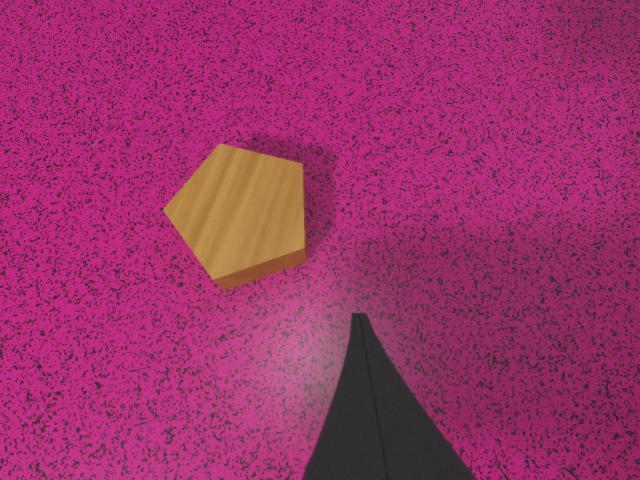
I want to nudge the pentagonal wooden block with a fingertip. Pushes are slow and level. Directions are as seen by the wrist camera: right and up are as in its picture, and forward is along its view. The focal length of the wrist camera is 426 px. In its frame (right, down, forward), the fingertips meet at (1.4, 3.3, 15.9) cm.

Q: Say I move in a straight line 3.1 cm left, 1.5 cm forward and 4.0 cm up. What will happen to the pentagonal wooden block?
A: It slides, and turns counterclockwise by about 15° (seen from above).

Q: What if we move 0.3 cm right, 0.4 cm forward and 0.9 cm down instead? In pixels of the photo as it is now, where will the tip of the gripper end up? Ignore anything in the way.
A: (364, 348)

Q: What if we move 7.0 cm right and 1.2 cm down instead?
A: (545, 359)

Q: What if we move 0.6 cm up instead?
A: (358, 311)
